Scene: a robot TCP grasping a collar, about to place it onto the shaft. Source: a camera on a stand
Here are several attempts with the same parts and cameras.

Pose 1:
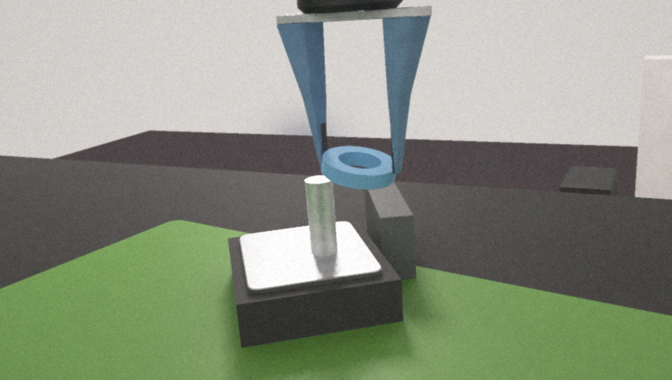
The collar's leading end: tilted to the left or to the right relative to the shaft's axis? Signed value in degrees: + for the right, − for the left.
-10
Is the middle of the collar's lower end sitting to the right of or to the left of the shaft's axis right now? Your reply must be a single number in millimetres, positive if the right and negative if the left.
28.1
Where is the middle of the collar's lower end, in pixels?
(357, 173)
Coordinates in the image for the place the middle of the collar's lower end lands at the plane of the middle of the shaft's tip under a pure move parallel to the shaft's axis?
(358, 182)

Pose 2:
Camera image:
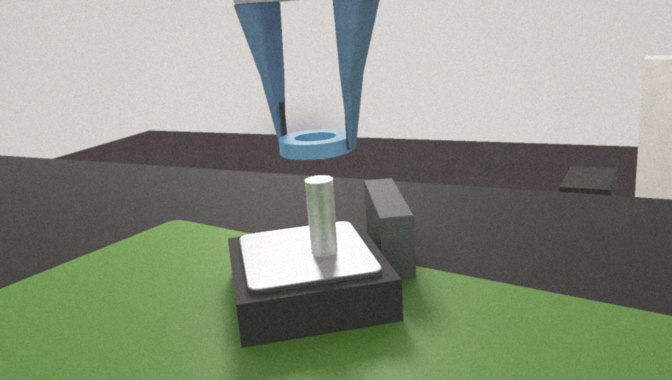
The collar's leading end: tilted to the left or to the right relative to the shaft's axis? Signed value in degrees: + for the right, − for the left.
0
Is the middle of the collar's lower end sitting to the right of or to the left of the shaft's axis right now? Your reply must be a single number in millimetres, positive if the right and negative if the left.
0.0
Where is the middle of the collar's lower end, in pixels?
(316, 151)
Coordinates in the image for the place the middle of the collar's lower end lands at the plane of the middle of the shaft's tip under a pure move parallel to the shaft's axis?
(318, 179)

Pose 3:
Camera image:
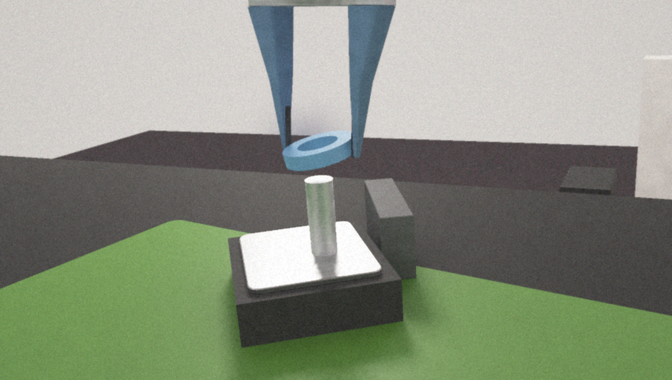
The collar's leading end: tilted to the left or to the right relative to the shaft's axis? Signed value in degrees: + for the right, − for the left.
10
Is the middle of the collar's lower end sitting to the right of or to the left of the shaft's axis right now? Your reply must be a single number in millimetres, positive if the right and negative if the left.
3.2
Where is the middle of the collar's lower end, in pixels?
(321, 157)
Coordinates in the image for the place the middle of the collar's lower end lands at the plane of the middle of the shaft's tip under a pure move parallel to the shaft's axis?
(323, 178)

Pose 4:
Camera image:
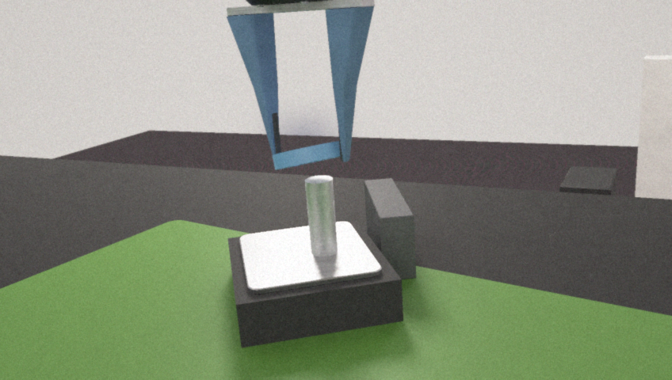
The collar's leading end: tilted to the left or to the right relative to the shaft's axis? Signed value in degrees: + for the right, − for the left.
7
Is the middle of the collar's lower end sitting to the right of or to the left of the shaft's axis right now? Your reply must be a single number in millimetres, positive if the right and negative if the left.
-4.4
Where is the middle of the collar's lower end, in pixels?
(311, 162)
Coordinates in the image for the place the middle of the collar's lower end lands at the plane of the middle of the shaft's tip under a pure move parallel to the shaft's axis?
(312, 181)

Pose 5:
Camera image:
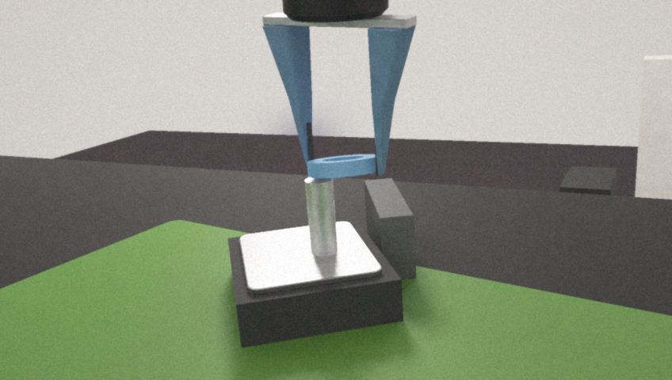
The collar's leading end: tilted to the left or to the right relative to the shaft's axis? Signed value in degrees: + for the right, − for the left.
1
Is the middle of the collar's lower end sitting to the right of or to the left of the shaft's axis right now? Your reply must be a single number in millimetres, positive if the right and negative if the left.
18.8
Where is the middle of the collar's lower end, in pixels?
(344, 173)
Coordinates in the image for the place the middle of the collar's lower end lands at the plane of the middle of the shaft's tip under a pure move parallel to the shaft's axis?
(344, 178)

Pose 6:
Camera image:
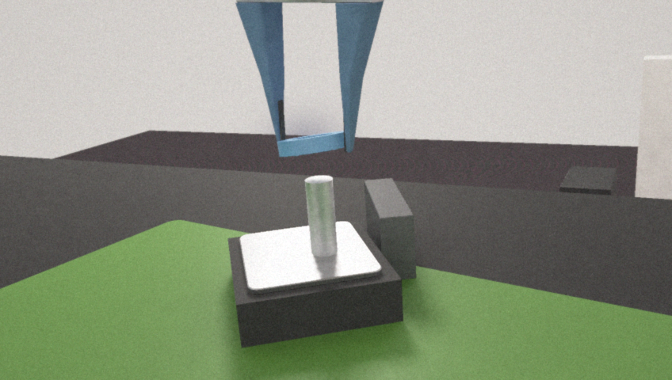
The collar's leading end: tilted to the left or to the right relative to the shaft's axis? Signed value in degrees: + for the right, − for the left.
4
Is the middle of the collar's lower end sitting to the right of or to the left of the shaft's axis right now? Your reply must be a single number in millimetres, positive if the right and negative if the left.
-1.0
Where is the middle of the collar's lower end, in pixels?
(314, 150)
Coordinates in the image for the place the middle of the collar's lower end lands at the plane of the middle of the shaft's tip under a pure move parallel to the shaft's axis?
(317, 177)

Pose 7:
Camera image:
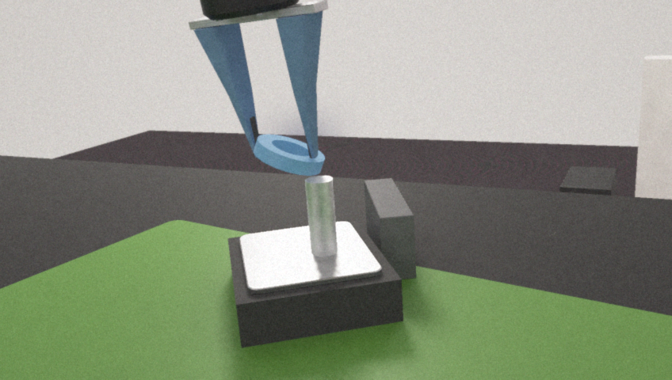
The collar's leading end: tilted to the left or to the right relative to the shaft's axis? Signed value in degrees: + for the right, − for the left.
-22
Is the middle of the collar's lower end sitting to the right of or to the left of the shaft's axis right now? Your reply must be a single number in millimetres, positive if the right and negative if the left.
-21.6
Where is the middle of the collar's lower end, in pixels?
(287, 161)
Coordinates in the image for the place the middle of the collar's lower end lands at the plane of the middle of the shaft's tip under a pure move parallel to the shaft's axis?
(288, 175)
